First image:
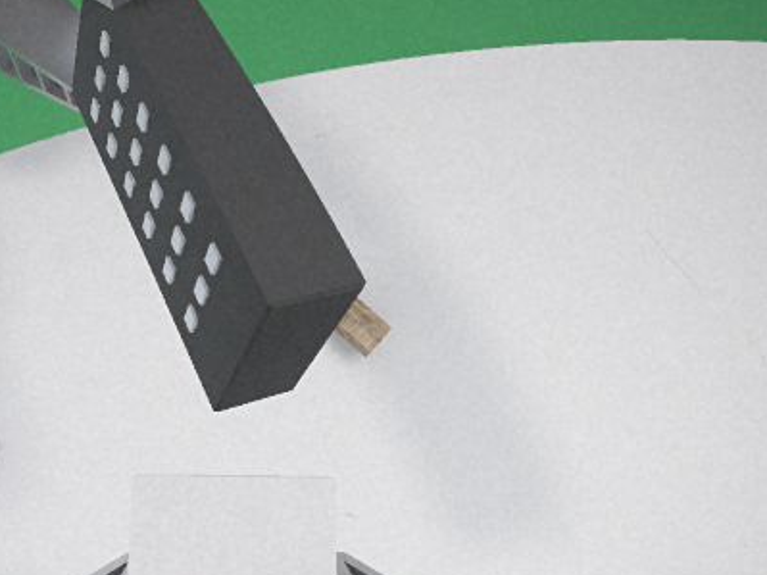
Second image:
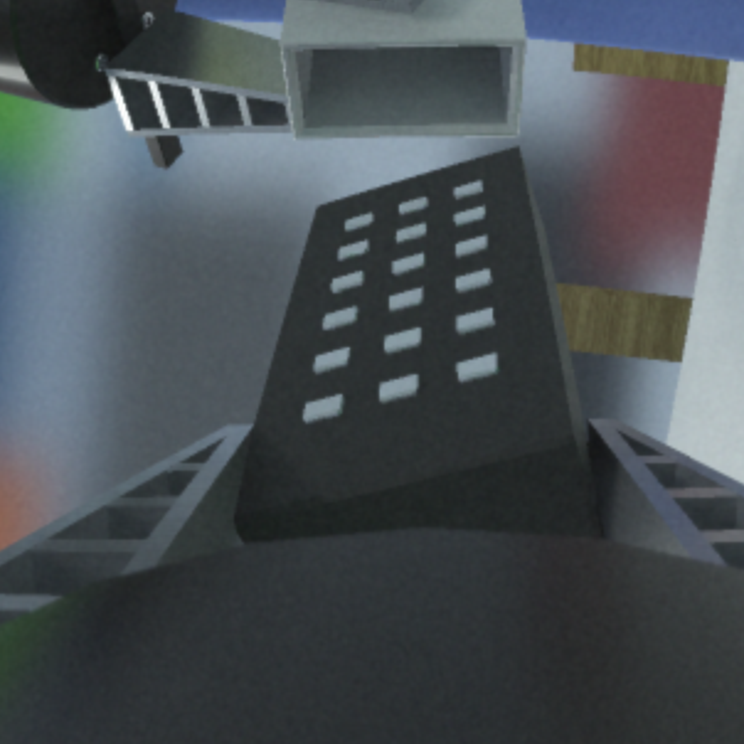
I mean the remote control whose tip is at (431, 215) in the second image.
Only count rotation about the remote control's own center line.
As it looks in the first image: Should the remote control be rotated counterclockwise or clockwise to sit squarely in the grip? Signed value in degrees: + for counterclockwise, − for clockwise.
17
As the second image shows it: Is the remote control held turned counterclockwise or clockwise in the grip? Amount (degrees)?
Counterclockwise, 17°
